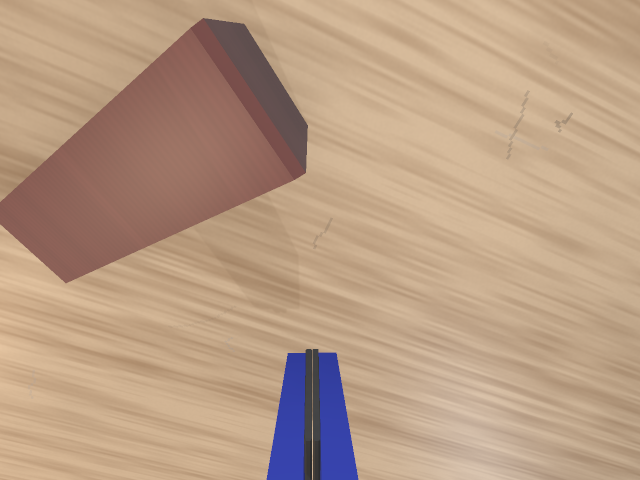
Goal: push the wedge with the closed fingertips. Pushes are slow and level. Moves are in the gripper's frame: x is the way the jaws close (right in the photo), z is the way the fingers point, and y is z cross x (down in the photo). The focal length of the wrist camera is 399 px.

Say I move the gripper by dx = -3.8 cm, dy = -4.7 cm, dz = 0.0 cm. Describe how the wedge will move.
It slides, and turns clockwise by about 30° (seen from above).
